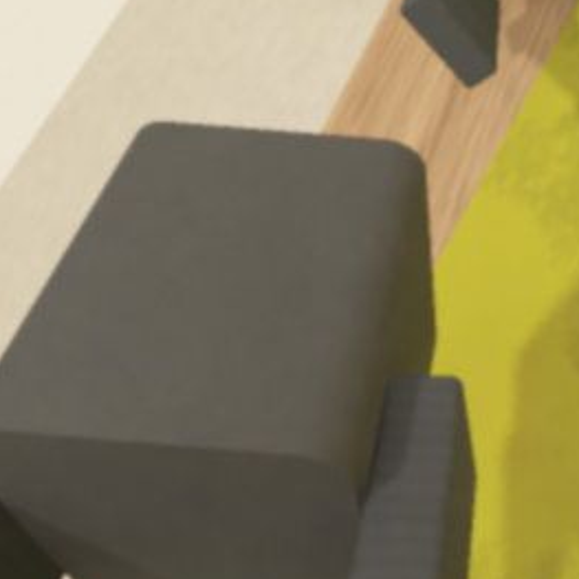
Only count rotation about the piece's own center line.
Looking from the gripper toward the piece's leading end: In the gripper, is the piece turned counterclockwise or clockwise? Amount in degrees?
Clockwise, 4°
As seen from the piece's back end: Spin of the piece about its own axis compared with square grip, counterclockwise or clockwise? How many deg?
Clockwise, 4°
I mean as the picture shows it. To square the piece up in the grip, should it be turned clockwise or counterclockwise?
Counterclockwise
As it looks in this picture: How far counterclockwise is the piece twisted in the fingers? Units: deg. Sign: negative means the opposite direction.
-4
